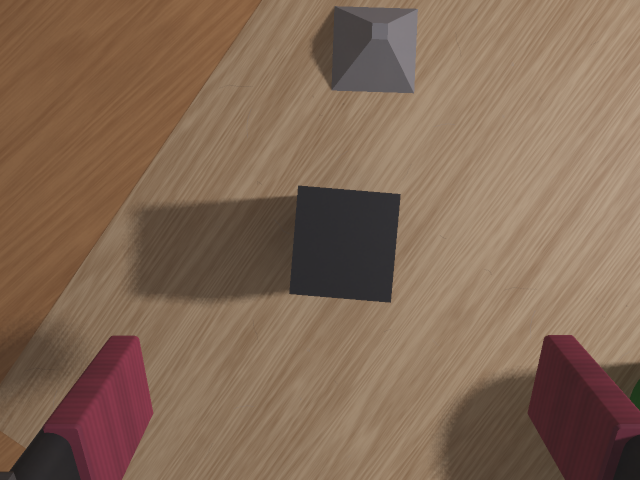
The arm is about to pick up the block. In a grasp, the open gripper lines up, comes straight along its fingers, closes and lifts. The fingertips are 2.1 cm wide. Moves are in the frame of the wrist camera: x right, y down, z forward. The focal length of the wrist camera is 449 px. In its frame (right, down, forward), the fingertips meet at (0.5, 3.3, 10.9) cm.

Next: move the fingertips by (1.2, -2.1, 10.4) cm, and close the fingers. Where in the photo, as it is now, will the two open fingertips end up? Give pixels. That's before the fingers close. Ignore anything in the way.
(256, 266) and (454, 265)

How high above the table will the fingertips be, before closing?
2.6 cm

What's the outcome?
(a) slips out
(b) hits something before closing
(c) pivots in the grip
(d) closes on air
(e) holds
e

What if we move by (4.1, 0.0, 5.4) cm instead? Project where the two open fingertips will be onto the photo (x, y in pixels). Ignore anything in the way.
(316, 330) and (575, 330)
